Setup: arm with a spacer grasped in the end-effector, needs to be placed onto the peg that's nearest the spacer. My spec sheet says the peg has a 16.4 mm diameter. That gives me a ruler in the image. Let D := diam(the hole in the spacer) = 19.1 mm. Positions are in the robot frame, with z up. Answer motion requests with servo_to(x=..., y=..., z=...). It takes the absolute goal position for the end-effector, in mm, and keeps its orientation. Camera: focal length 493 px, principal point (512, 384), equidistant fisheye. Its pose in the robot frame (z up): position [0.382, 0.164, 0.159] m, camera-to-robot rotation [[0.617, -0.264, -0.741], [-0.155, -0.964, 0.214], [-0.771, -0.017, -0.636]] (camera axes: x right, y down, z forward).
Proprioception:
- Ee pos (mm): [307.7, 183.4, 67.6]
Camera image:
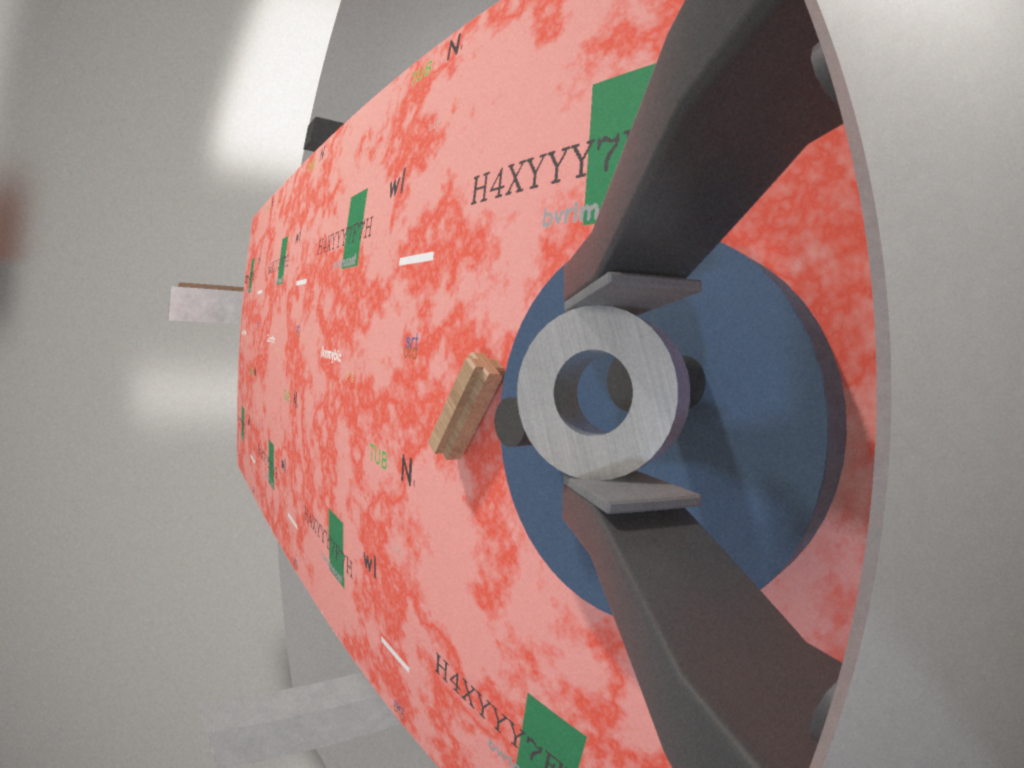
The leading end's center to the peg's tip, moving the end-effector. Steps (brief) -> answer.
Now at [307.7, 183.4, 67.6]
Move by [-0.3, 3.4, -9.1]
x: 307.7 - 0.3 = 307.4
y: 183.4 + 3.4 = 186.8
z: 67.6 - 9.1 = 58.5
Answer: servo_to(x=307.4, y=186.8, z=58.5)
